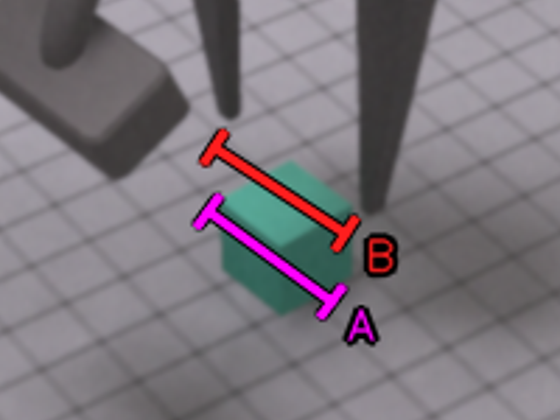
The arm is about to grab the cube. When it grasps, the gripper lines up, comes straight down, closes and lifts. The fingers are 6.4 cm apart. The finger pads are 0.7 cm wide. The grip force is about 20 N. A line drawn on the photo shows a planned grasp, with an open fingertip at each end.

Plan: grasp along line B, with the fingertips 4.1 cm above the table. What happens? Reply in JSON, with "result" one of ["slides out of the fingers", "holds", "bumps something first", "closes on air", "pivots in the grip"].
{"result": "closes on air"}
